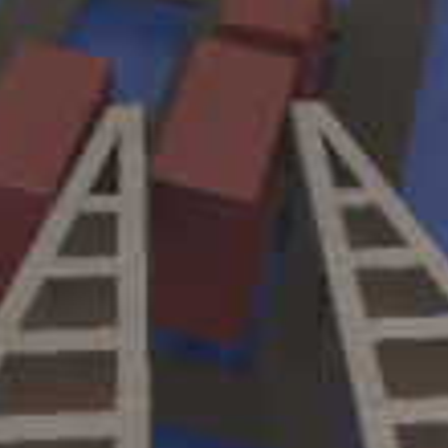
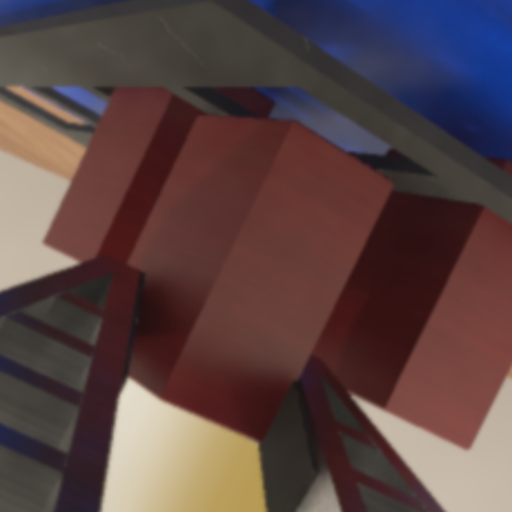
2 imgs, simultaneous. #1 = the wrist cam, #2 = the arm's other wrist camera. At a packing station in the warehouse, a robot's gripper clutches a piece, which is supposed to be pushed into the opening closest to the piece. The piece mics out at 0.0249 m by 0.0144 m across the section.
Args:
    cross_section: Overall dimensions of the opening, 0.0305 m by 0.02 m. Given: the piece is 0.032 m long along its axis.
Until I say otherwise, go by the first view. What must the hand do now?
It's lined up and straight, so push it straight in.
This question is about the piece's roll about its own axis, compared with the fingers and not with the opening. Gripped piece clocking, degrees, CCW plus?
-18°
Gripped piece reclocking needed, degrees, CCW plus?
+18°
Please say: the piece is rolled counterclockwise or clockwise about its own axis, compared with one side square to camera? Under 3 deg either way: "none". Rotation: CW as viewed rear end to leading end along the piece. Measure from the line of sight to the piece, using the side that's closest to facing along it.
Clockwise
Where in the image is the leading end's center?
(214, 260)
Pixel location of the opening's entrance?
(211, 266)
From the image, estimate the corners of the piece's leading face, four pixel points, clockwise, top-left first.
(190, 182), (280, 204), (240, 348), (141, 322)
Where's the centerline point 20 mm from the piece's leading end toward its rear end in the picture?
(221, 173)
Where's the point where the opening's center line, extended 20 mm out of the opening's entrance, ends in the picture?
(218, 180)
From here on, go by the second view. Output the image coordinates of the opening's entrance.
(300, 128)
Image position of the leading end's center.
(291, 145)
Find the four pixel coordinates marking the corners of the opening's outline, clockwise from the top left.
(181, 86), (297, 86), (438, 176), (303, 159)
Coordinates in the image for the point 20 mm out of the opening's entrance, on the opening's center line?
(226, 282)
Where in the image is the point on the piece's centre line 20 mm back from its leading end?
(216, 299)
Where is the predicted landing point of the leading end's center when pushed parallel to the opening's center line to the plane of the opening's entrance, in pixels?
(300, 126)
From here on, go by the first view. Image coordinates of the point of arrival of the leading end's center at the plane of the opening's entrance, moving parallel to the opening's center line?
(213, 270)
